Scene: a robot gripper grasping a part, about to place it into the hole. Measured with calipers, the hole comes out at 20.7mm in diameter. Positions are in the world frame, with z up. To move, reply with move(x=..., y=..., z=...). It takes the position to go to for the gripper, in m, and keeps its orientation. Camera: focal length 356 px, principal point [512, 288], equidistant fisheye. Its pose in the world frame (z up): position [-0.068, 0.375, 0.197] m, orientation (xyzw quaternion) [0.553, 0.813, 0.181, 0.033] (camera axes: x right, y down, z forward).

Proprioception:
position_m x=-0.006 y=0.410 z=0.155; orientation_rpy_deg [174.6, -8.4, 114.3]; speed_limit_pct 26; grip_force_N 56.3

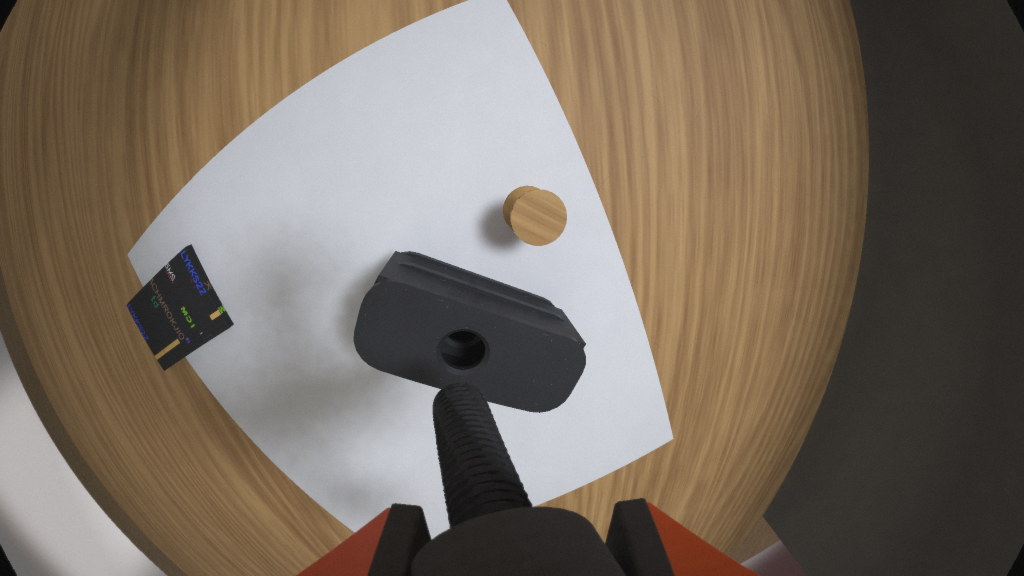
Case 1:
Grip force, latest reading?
56.3 N
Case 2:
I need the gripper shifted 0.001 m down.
move(x=-0.006, y=0.410, z=0.154)
